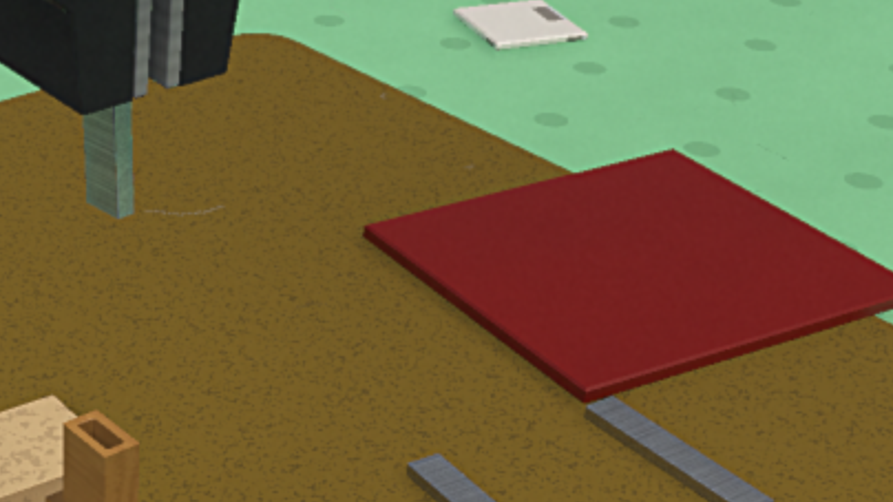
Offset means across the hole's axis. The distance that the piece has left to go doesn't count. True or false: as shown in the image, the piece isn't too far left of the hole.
True
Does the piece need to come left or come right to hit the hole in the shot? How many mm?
Left, 1.1 mm
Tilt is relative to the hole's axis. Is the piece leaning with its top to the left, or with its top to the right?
Top to the left
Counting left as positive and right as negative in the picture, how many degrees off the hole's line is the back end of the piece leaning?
2°
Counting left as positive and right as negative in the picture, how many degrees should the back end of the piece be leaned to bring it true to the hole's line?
-2°
